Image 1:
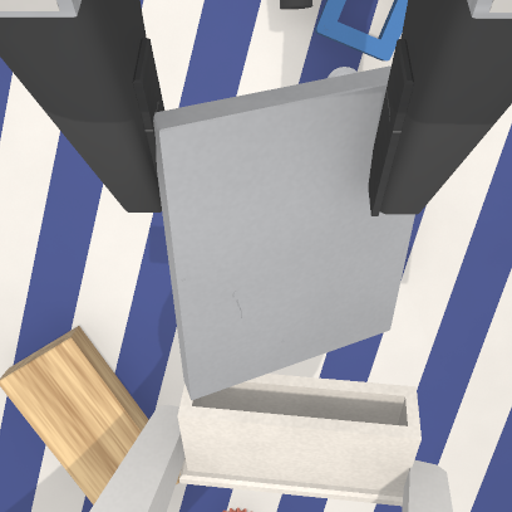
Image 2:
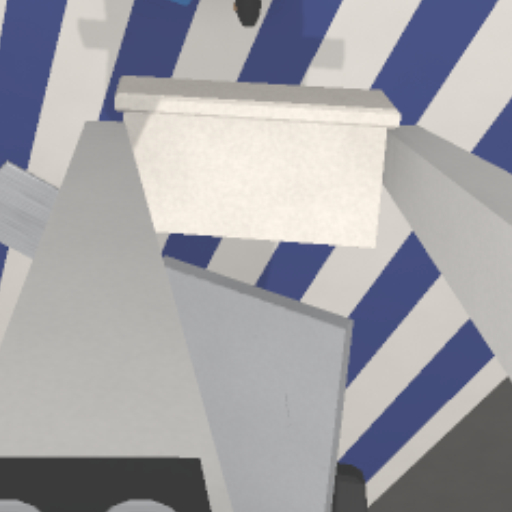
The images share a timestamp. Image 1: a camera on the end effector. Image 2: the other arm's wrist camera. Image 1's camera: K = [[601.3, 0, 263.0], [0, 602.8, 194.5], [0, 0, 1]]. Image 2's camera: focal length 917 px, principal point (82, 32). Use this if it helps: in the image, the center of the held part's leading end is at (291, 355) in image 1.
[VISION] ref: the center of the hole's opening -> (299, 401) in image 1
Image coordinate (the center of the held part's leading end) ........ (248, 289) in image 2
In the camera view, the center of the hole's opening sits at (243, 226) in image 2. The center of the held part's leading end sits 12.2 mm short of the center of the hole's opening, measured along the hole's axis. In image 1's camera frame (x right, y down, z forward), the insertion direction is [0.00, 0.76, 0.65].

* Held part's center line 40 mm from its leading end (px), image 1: (302, 160)
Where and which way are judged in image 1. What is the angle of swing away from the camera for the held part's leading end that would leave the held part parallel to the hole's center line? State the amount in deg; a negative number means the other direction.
+2
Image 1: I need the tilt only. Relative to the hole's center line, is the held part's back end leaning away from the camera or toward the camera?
Away
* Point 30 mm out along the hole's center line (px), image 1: (306, 292)
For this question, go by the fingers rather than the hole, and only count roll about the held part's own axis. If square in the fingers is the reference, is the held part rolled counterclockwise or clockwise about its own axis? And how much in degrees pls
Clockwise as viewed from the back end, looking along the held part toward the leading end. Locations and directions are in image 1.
Counterclockwise, 24°
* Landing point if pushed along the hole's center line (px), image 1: (289, 394)
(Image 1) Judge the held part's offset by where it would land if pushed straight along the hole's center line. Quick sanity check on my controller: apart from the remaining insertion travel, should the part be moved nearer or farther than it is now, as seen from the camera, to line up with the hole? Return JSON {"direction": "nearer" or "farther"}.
{"direction": "nearer"}
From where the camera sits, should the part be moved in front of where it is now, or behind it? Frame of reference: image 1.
in front
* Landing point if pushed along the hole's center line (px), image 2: (253, 224)
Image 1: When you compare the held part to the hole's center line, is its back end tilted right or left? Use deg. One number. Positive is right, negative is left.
0
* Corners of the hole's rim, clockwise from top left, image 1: (197, 377), (405, 396), (407, 426), (191, 406)
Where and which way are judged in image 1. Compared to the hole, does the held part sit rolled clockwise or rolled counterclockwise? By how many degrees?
Counterclockwise, 28°
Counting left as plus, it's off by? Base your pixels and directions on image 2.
-1.7 mm
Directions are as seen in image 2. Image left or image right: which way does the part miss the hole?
Image right
